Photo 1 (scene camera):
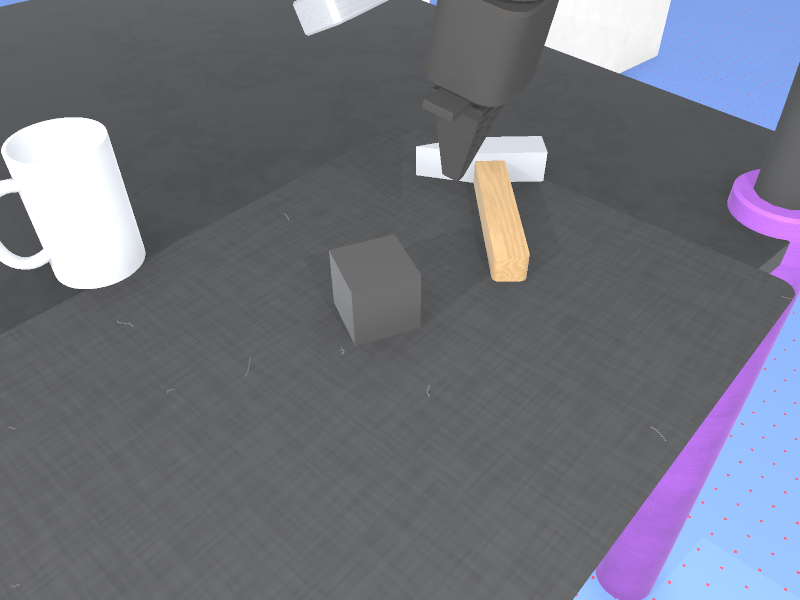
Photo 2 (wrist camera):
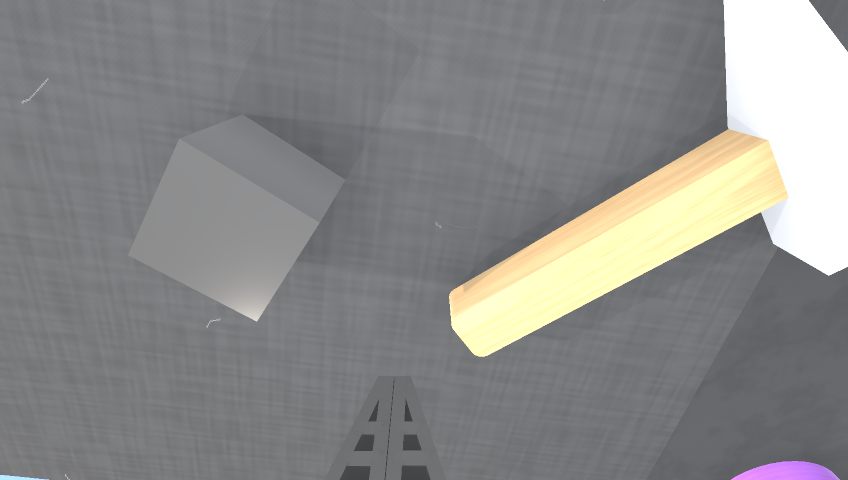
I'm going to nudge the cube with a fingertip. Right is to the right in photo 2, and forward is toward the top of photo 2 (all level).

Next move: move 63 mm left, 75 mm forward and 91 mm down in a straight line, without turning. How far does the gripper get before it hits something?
About 68 mm
